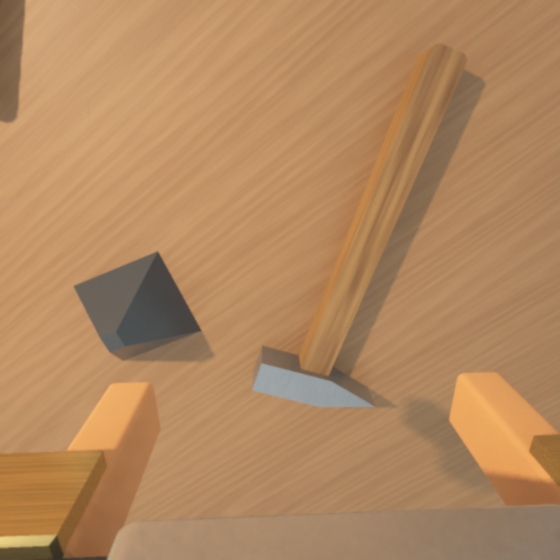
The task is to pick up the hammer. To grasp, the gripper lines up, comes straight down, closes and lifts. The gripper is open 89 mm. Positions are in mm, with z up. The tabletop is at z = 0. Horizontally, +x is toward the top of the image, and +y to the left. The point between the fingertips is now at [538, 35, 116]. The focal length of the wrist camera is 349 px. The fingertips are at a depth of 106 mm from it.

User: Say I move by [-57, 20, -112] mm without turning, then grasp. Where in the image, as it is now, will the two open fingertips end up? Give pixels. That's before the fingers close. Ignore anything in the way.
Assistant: [187, 359] and [322, 355]

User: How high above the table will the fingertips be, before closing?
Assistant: 3 mm

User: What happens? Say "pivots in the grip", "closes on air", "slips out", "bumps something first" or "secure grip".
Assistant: bumps something first
